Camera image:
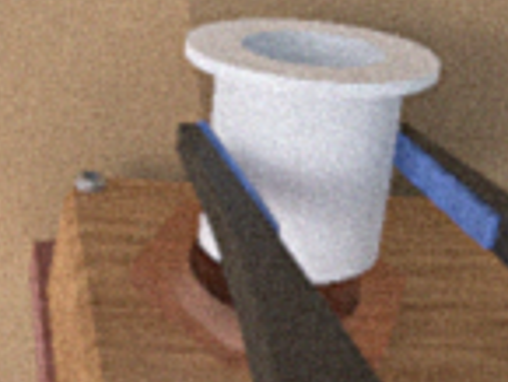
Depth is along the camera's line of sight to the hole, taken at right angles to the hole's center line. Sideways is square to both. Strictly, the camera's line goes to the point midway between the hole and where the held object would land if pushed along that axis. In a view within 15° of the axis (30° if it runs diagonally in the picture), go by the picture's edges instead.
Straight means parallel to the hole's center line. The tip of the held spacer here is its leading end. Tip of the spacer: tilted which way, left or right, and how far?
8° to the right
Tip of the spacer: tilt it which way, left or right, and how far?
8° to the left
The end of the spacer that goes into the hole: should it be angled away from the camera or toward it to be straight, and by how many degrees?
Away from the camera, 6°
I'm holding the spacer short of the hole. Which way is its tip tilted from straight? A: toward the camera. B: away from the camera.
A
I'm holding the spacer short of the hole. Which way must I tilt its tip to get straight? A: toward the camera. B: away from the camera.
B
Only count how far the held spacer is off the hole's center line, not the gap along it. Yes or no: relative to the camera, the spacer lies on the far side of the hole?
Yes
